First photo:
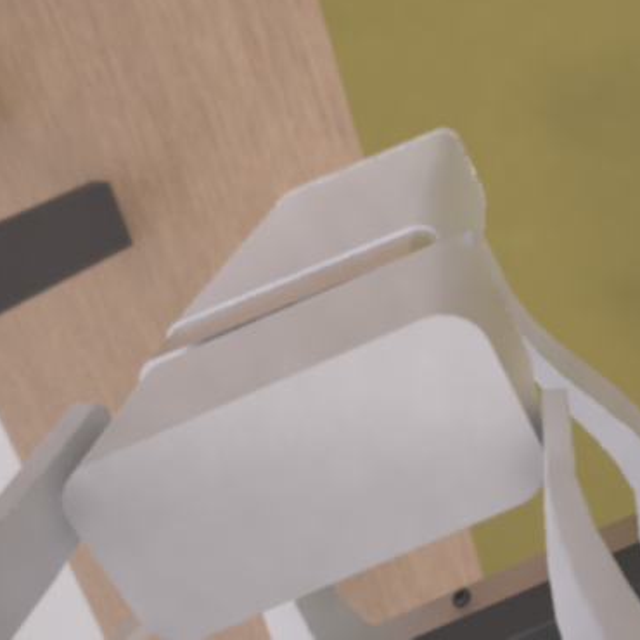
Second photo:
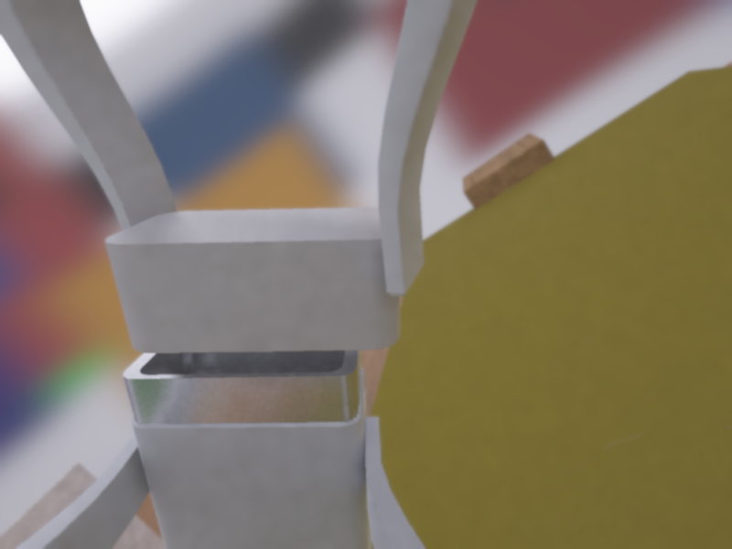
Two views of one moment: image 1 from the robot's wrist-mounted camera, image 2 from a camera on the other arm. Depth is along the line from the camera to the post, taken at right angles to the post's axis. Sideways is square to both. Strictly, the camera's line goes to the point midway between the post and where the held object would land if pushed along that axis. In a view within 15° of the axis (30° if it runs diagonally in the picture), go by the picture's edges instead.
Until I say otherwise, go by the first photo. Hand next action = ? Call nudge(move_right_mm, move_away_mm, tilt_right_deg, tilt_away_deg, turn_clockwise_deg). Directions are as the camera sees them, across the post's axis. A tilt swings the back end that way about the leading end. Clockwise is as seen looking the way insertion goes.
nudge(-5.1, 5.1, -2, -1, 1)
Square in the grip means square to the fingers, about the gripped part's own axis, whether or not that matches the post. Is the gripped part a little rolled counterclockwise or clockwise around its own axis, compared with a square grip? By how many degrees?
Counterclockwise, 22°
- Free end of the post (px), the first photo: [309, 370]
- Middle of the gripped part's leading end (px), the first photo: [338, 381]
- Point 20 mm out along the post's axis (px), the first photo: [278, 442]
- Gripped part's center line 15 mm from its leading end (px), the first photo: [321, 440]
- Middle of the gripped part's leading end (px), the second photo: [275, 319]
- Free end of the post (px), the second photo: [251, 349]
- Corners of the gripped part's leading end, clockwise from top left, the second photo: [120, 354], [182, 296], [393, 292], [401, 350]
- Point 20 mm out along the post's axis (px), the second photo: [240, 274]
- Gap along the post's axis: 8.2 mm
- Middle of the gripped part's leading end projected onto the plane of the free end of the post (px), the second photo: [279, 348]
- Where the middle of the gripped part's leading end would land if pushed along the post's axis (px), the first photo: [348, 355]
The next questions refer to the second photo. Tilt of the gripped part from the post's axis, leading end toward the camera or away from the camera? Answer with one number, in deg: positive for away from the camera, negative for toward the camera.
+2
